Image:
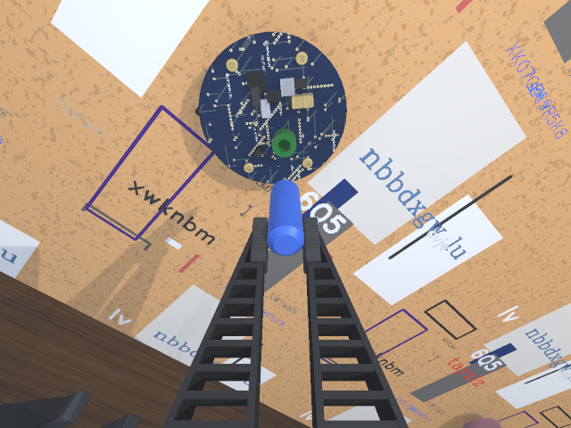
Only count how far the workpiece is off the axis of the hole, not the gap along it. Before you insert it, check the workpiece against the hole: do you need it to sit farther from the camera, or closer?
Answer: Closer

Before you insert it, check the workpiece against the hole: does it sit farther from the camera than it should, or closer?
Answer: Farther
